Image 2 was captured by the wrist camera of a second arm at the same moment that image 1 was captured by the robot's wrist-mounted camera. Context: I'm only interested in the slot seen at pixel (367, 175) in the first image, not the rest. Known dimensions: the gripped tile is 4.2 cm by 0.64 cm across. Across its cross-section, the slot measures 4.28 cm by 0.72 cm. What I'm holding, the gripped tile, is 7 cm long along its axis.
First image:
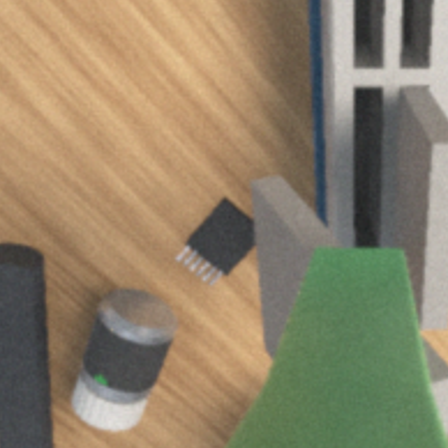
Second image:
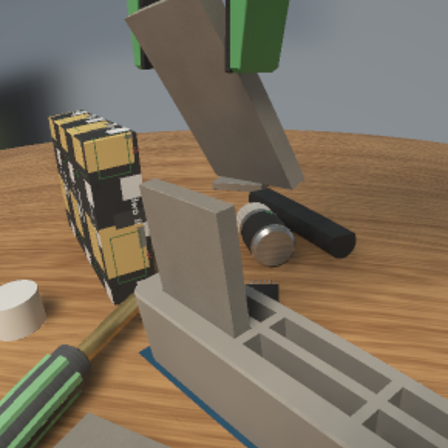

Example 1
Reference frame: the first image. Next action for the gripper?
Swing the gripped tile's rear end 19 degrees left and 8 degrees closer to the camera, pivoting on its tip. Move the gripped tile 25.8 mm right and 5.0 mm closer to the camera. Then push it straight in.
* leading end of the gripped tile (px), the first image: (271, 268)
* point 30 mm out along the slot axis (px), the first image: (382, 223)
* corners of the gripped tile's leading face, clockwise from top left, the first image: (250, 180), (280, 175), (288, 341), (263, 347)
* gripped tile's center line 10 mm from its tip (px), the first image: (287, 291)
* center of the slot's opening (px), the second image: (227, 293)
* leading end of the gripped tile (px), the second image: (257, 176)
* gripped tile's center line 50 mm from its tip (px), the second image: (192, 54)
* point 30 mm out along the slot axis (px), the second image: (216, 216)
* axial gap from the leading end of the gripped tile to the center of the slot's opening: 34.2 mm
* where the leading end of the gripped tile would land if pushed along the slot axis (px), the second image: (264, 259)
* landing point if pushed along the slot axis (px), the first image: (270, 208)
